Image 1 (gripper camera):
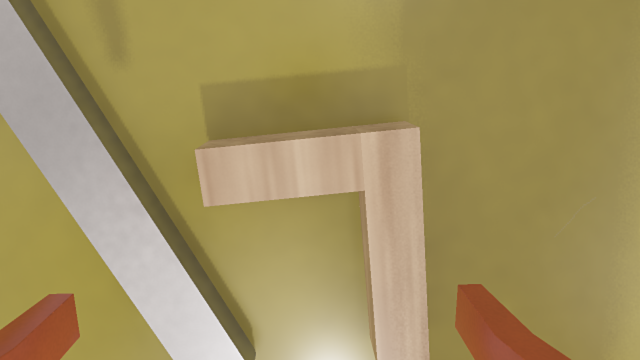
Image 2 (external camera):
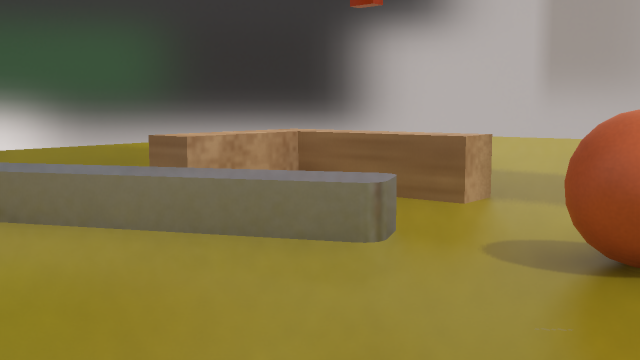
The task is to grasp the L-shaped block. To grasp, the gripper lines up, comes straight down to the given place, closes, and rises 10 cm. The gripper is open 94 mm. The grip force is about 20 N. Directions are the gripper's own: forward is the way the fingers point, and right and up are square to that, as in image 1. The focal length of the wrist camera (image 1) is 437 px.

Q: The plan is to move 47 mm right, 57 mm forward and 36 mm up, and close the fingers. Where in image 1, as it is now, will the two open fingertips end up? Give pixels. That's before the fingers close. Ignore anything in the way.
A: [278, 137] and [538, 133]

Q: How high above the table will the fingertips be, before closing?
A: 14 mm

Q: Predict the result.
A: A finger hits the L-shaped block on the way in.
